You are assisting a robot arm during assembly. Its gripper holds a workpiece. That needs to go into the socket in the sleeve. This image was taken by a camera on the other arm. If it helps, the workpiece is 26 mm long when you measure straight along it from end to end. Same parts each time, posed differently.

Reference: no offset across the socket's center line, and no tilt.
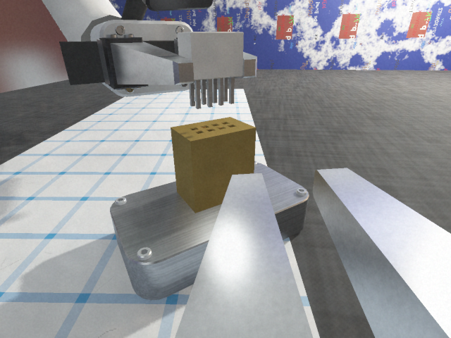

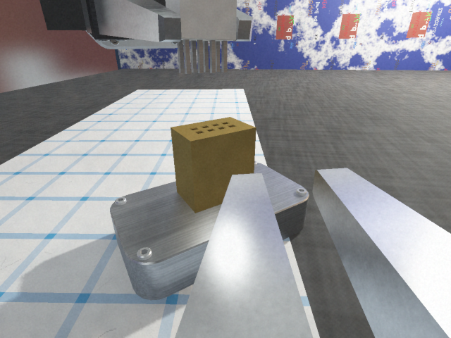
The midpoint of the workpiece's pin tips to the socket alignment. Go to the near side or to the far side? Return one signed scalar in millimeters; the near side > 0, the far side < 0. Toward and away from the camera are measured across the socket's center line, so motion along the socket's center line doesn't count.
-3.2
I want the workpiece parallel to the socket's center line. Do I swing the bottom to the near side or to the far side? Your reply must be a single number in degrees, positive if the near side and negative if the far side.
-3
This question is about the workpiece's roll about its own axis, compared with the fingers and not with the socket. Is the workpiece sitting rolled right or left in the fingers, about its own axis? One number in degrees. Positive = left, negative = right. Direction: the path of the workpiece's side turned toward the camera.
-2
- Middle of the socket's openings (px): (213, 127)
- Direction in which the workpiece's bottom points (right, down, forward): [0.00, 0.92, 0.39]

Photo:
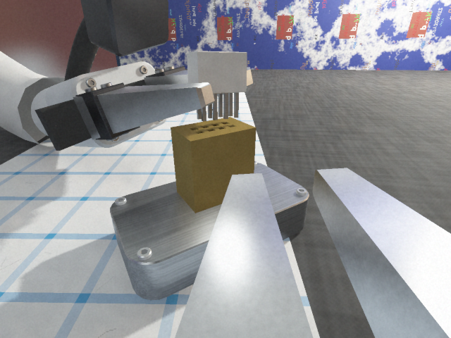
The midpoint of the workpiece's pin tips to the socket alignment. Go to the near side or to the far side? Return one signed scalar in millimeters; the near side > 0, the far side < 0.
4.3
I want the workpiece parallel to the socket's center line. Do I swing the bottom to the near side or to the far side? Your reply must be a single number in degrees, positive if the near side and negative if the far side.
-6
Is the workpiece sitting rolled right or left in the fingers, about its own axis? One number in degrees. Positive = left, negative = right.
25
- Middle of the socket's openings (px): (213, 127)
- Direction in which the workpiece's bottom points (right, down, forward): [0.01, 0.94, 0.34]

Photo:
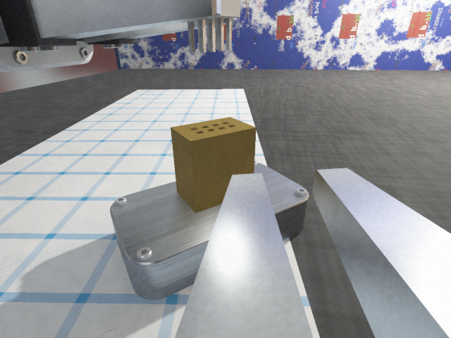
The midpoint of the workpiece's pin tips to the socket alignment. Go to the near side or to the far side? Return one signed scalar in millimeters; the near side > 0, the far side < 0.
-0.1
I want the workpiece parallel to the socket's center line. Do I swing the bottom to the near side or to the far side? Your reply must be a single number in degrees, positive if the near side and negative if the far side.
2
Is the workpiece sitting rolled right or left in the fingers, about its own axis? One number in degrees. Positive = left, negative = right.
24
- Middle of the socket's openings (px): (213, 127)
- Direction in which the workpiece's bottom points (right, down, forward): [0.01, 0.89, 0.46]

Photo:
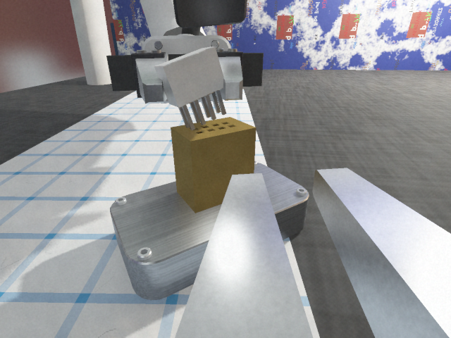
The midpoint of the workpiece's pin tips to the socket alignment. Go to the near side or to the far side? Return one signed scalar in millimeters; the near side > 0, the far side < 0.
1.1
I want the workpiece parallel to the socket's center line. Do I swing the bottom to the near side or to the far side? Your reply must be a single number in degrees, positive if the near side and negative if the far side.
3
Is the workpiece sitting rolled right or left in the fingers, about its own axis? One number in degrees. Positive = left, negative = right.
-21
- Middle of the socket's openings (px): (213, 127)
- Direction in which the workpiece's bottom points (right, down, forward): [0.29, 0.83, 0.48]

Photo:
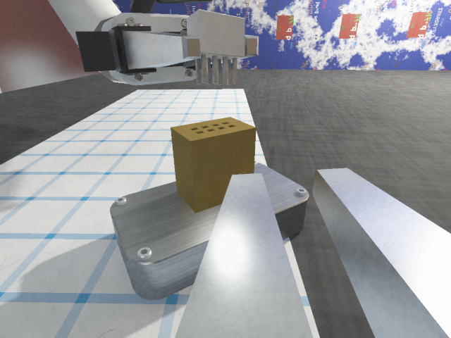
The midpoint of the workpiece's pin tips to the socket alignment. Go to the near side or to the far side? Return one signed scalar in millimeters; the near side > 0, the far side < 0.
11.3
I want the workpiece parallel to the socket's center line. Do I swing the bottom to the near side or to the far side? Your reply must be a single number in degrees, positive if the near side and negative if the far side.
-13
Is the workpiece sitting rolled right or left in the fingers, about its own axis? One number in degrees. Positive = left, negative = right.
-1
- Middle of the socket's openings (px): (213, 127)
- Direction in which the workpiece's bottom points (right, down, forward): [0.02, 0.98, 0.21]

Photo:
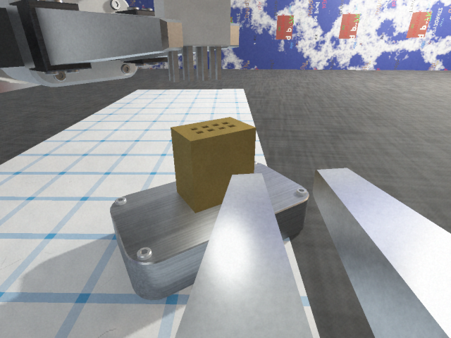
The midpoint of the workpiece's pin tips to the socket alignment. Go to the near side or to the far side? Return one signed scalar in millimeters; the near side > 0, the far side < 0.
-10.8
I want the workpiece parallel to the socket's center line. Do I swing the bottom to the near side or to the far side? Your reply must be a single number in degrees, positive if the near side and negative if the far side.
-2
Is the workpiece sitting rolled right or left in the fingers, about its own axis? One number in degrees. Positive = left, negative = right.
25
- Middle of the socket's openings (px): (213, 127)
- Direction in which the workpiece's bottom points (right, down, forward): [0.01, 0.92, 0.40]
